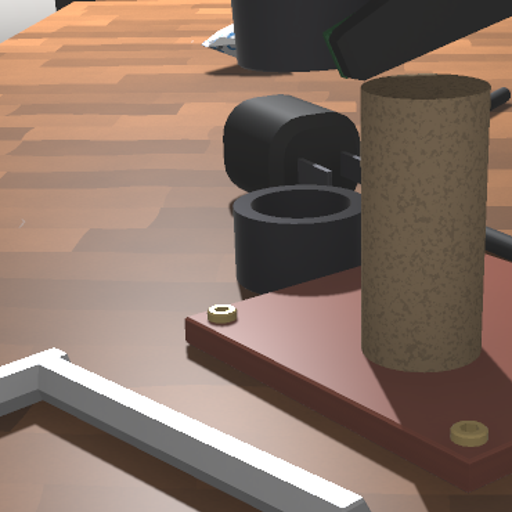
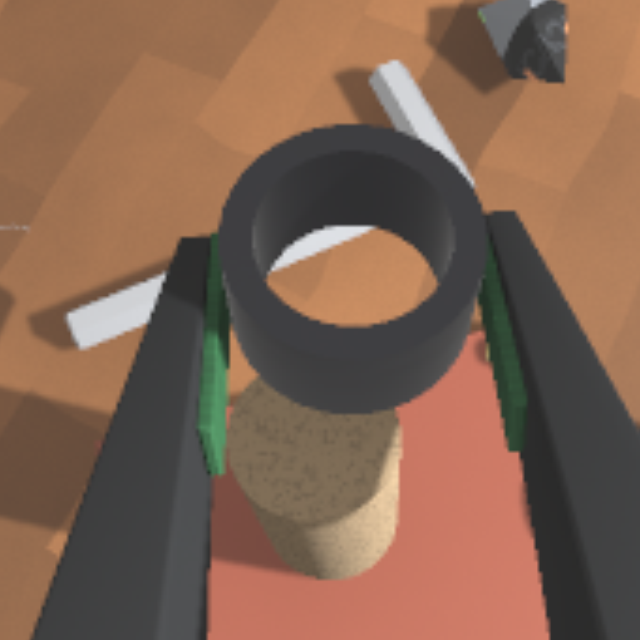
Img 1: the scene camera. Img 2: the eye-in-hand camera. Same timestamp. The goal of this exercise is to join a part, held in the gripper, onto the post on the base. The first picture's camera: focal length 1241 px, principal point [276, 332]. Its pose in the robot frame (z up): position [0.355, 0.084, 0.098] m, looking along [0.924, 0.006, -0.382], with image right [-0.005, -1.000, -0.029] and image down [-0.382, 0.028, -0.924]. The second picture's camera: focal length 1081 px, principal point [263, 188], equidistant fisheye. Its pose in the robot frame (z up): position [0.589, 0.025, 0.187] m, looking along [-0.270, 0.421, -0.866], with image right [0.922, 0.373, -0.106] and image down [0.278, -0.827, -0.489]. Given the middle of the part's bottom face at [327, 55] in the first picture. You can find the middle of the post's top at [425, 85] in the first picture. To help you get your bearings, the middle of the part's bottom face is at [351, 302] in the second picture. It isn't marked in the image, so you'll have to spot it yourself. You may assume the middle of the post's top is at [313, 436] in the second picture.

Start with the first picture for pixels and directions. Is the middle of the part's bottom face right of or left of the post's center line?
Left
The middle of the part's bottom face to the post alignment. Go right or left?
Right
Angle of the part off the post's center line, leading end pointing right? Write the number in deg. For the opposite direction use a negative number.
4
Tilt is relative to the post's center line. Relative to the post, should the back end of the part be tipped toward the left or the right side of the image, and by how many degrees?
Toward the right side, 4 degrees
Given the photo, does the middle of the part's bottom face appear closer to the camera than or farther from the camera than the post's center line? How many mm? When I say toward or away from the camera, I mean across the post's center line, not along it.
2.1 mm closer
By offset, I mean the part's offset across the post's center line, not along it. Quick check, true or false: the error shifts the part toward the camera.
True
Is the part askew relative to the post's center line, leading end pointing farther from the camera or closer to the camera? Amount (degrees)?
1° closer
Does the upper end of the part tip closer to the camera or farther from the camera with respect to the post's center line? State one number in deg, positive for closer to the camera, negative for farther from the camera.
-1
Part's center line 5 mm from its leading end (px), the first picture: [325, 25]
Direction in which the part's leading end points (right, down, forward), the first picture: [0.09, 0.93, 0.36]
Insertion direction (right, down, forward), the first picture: [0.03, 0.92, 0.38]
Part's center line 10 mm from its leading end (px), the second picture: [352, 265]
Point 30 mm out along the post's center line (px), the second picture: [293, 354]
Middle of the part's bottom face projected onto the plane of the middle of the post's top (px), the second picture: [352, 319]
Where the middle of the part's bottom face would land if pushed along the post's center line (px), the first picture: [328, 89]
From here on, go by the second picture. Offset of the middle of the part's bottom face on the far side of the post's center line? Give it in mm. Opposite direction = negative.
15.1
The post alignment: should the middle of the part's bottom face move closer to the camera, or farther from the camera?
Closer
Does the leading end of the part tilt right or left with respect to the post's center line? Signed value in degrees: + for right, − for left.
-3
